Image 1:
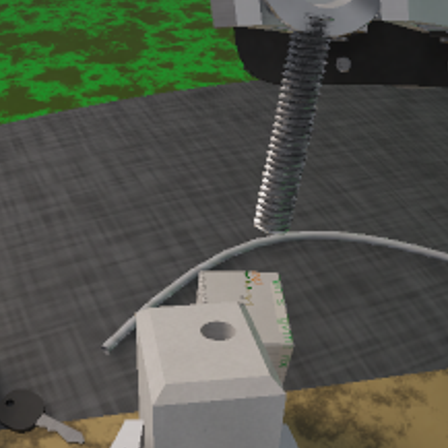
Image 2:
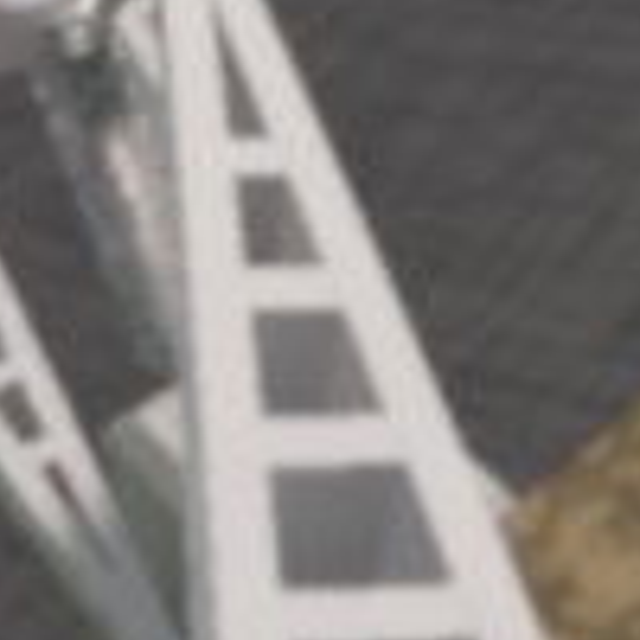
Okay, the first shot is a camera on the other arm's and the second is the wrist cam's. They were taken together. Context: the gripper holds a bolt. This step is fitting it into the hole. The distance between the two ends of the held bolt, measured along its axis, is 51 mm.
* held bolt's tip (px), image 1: (271, 226)
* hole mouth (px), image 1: (218, 330)
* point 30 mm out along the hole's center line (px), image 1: (224, 167)
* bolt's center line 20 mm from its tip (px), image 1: (296, 108)
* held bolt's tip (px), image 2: (177, 349)
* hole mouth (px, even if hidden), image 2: (293, 486)
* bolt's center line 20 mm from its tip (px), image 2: (110, 159)
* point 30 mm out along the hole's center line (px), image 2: (272, 234)
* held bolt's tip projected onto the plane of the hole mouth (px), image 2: (200, 513)
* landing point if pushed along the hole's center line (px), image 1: (262, 335)
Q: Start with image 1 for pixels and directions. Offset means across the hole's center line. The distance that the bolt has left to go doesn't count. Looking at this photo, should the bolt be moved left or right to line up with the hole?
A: It should be moved left.
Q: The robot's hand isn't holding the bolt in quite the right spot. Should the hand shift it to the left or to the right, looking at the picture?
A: It should shift it to the left.
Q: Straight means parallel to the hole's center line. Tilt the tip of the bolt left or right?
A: Right
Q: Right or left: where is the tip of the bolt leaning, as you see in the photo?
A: left
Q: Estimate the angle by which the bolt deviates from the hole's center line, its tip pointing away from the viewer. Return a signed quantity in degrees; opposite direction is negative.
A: 2.8
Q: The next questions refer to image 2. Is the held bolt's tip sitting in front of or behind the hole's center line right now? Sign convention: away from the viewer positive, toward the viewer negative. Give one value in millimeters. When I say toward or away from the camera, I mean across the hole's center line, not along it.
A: -1.5
